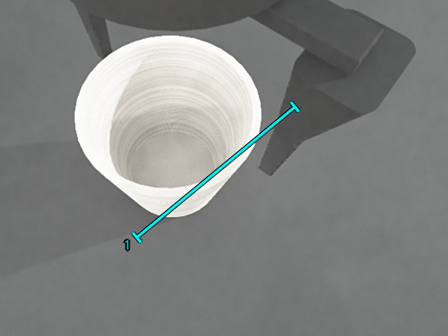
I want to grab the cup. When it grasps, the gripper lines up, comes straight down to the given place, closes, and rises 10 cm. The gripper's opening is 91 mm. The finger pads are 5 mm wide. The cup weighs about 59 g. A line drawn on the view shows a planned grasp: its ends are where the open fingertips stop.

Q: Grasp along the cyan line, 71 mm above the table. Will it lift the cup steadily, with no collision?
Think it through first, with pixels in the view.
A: Open fingertips: (136, 237) and (294, 106)
Way in: clear.
The fingers overlap it by 4 mm from their tips.
They meet a corner or a slope.
That's too steep for friction to hold.
Answer: No.
